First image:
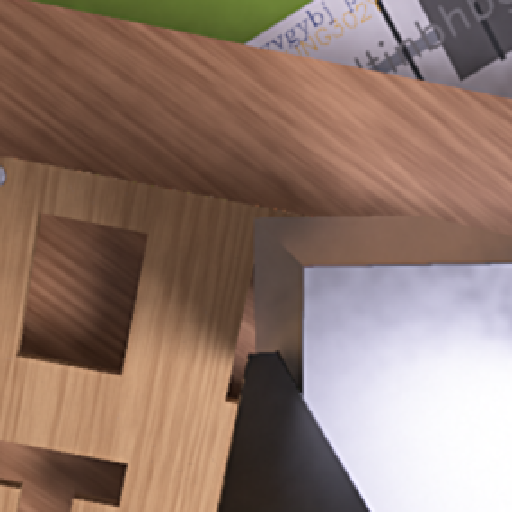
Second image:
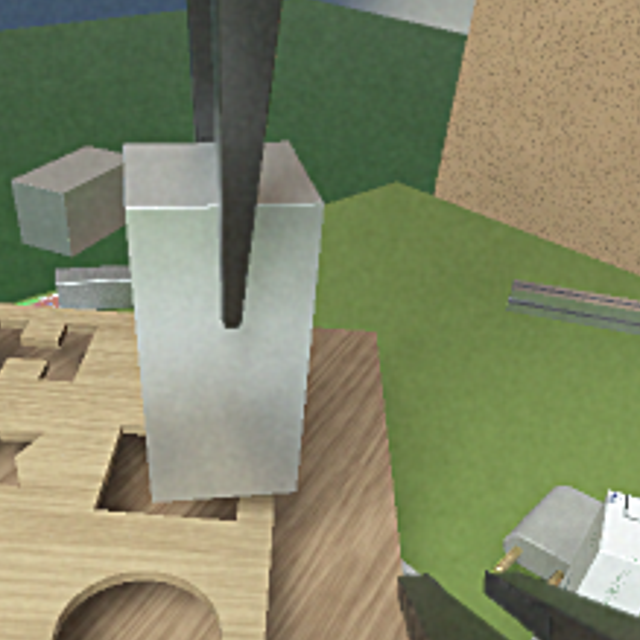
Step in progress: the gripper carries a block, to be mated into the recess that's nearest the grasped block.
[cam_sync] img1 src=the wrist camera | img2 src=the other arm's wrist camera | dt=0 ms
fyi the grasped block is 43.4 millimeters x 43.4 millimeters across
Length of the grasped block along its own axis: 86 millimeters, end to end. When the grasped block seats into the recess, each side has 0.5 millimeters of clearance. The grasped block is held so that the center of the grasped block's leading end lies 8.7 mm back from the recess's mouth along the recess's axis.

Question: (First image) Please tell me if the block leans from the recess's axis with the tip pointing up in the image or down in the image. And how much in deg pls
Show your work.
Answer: Tip at (336, 298)
50 mm back along its center line: (386, 347)
If it were straight, that would be at (388, 344)
The difference has a component of 2.9 px down in the image
At about 5.01 px/mm, that's 2.9 / 5.01 = 0.6 mm
Its back end leans asin(0.6 / 50) = 1° that way, so its tip points up in the image
=> 1° up
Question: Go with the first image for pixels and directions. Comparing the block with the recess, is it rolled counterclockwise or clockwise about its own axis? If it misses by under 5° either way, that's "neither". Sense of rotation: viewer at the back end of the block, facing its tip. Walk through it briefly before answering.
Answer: Across its tip, its midline runs from (254, 300) to (419, 297)
Matched to the recess, that would run from (256, 283) to (417, 314)
So it's rolled about 12° counterclockwise
=> Counterclockwise
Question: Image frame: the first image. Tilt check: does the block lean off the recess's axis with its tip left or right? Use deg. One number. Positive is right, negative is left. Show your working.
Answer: Tip at (336, 298)
50 mm back along its center line: (386, 347)
If it were straight, that would be at (388, 344)
The difference has a component of 1.8 px left
At about 5.14 px/mm, that's 1.8 / 5.14 = 0.4 mm
Its back end leans asin(0.4 / 50) = 0° that way
=> 0
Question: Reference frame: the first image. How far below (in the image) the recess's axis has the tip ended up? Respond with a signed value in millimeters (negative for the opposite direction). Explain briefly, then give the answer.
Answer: Tip at (336, 298), recess at (318, 341)
Gap along the axis ≈ 8.7 mm
Pushed straight in, it lands at (330, 293)
Its miss has a component of 48.1 px up in the image
Scale that way ≈ 3.53 px/mm
Offset = 48.1 / 3.53 = 13.6 mm
=> -13.6
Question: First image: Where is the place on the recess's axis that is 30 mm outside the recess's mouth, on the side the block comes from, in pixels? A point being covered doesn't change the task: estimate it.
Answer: (340, 371)
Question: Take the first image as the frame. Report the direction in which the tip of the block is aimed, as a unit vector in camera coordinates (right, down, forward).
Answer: [0.01, -0.17, 0.99]
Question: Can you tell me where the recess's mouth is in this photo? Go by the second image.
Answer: (175, 469)
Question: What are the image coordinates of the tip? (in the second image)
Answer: (217, 452)
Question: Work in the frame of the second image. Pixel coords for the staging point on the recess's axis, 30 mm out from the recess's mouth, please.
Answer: (171, 394)
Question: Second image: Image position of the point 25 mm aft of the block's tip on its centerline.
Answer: (216, 387)
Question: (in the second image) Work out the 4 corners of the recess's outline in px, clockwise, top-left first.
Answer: (122, 424), (247, 433), (236, 521), (93, 510)
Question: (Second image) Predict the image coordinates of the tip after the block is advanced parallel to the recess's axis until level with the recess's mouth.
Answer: (217, 472)
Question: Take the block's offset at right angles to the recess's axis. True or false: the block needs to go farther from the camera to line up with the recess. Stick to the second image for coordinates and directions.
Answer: True
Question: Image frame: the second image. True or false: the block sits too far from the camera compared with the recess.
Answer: False
